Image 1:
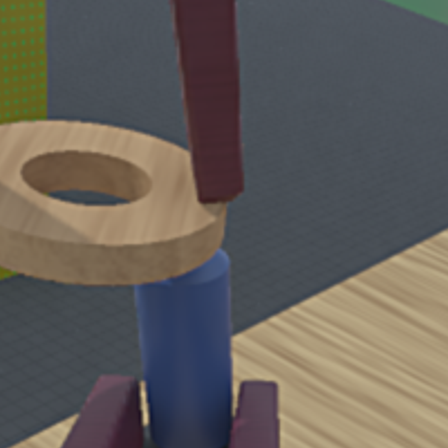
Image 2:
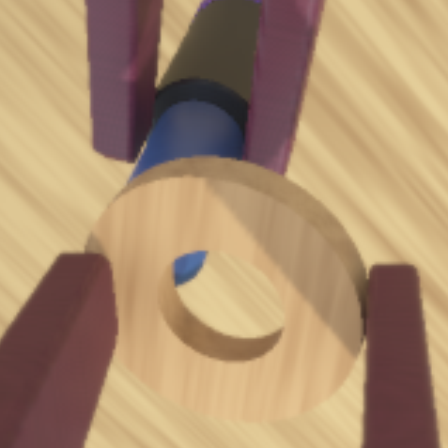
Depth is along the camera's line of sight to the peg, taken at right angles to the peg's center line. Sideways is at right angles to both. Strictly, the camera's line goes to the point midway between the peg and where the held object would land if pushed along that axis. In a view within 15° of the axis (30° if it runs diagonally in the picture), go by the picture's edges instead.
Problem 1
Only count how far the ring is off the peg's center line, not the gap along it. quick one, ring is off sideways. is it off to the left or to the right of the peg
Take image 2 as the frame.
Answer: to the right
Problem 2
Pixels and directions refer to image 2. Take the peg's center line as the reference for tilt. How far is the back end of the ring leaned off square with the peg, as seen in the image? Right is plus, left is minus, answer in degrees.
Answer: -7.4°
